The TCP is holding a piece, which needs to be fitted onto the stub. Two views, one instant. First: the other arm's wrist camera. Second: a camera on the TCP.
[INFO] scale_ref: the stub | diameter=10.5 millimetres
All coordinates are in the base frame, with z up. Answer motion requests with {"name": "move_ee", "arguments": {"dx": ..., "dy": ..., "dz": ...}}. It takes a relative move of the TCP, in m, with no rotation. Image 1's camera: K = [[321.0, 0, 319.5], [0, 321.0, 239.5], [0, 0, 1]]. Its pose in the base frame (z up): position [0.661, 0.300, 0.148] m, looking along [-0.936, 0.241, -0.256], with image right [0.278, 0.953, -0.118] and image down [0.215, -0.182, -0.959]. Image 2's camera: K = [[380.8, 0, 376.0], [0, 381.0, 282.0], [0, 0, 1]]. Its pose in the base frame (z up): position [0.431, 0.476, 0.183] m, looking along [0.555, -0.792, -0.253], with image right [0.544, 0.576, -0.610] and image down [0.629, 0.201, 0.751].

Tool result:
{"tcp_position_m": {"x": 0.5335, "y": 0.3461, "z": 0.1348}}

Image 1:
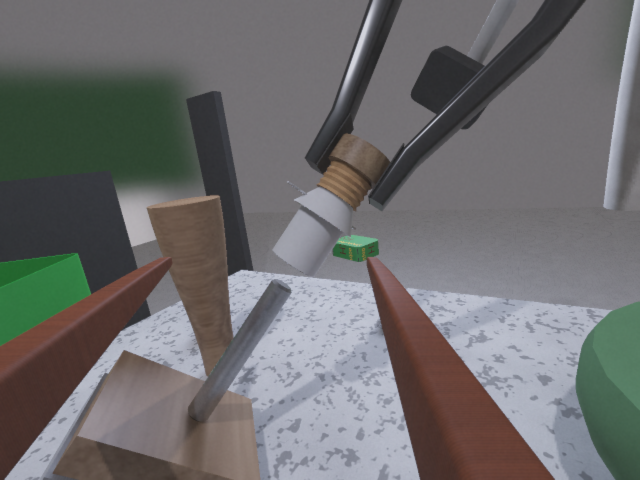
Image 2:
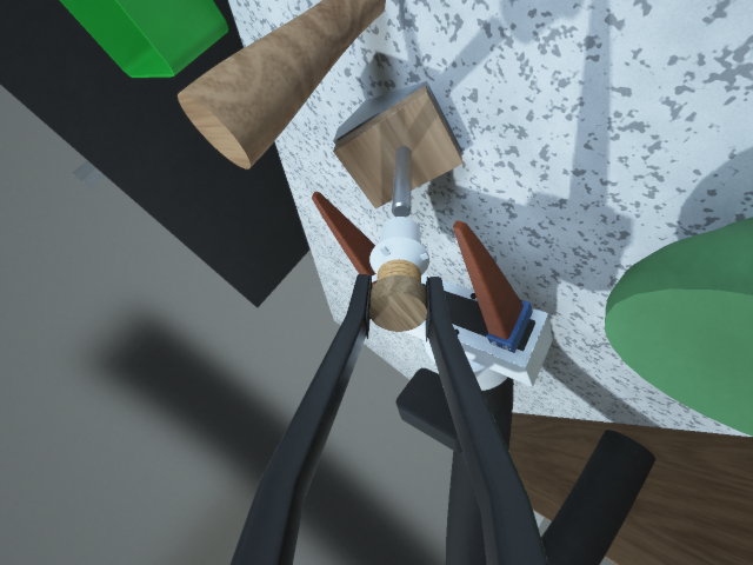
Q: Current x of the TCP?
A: 0.5335

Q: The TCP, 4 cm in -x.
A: {"name": "move_ee", "arguments": {"dx": -0.0400, "dy": 0.0000, "dz": 0.0000}}
